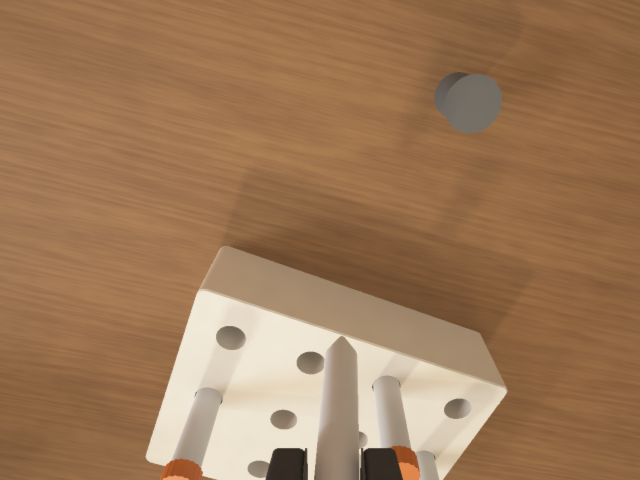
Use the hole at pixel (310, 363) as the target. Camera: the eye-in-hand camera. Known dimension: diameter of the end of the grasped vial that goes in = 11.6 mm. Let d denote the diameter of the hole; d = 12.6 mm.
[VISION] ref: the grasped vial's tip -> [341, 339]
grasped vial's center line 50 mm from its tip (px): [337, 449]
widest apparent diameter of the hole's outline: 29 px
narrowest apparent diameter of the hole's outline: 23 px
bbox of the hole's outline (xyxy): [296, 351, 325, 374]
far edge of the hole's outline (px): [310, 374]
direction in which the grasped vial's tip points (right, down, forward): [0.04, -0.40, 0.92]
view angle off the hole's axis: 40°
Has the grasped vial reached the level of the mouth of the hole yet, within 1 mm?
no
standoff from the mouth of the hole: 17 mm
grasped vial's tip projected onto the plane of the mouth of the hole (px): [341, 313]
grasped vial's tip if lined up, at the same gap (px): [309, 391]
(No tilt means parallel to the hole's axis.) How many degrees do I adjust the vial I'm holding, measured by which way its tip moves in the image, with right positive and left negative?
-2°
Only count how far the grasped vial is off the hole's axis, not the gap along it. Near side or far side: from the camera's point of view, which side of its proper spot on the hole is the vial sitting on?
Near side
